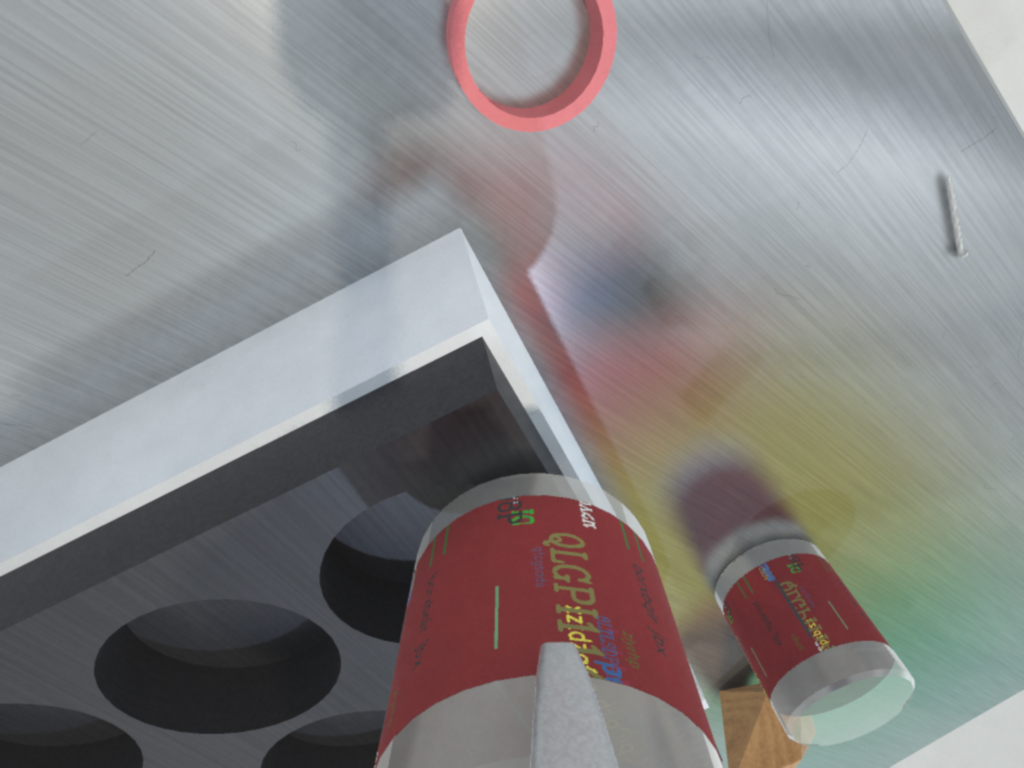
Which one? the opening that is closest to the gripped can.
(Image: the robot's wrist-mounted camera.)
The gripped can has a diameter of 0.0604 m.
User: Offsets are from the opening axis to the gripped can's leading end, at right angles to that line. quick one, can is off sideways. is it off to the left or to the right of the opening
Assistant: to the right
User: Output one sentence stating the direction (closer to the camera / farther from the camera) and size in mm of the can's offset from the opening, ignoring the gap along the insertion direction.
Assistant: The can is 2.8 mm closer to the camera.
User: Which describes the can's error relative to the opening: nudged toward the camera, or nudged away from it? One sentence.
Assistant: It's nudged toward the camera.
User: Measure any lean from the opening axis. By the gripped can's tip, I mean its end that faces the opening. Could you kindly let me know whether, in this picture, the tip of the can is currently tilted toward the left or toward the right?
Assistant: The tip is tilted toward the right.
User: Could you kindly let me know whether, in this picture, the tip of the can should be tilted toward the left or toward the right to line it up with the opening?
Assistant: The tip should be tilted toward the left.
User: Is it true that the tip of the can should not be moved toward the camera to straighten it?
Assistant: No
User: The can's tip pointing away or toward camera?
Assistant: away
